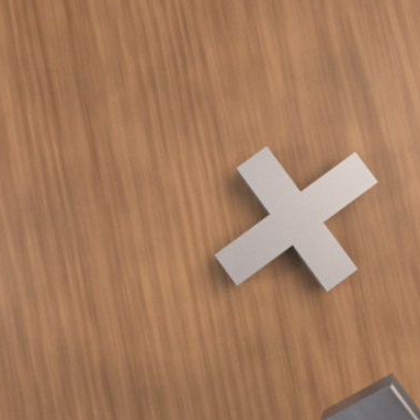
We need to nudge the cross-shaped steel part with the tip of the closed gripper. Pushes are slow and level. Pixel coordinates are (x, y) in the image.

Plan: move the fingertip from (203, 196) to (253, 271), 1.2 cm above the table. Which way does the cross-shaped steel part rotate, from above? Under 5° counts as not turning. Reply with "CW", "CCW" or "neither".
CCW
